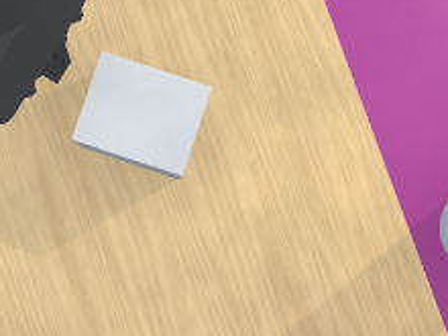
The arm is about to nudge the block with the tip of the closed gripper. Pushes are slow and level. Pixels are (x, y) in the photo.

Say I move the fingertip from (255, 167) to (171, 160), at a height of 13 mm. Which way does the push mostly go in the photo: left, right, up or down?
left

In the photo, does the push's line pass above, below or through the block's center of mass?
Below it

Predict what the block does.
It slides, and turns clockwise by about 20° (seen from above).
